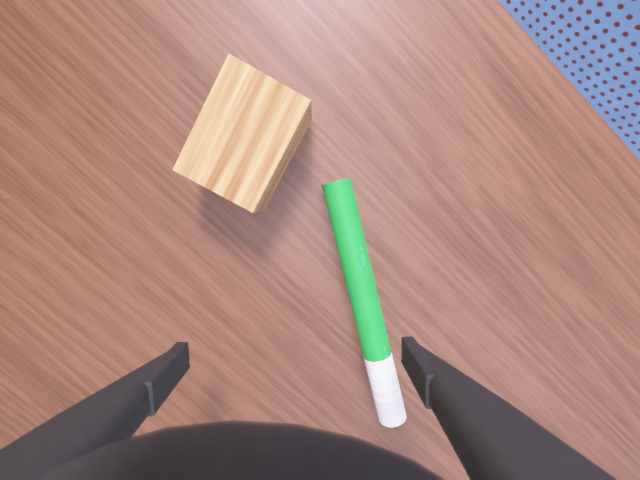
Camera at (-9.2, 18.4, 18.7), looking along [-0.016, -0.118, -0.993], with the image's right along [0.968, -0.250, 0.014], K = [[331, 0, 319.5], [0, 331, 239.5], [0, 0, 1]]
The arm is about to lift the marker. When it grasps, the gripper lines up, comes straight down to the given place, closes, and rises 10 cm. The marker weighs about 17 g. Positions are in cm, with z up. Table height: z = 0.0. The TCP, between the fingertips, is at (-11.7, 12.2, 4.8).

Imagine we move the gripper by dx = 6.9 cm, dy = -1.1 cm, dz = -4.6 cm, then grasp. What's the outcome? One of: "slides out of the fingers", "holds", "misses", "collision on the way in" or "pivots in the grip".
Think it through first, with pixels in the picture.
Open fingertips: (340, 306) and (500, 302)
Their height above the table: 0.2 cm
Way in: clear.
The fingers overlap it by 1.4 cm from their tips.
Width at the pads: 1.5 cm
Once gripped, the pads press on it head-on.
Weight: about 17 g
Center of mass: (365, 305), 0.2 cm horizontally from the middle of where it's gripped
The pads can hold that.
Answer: holds
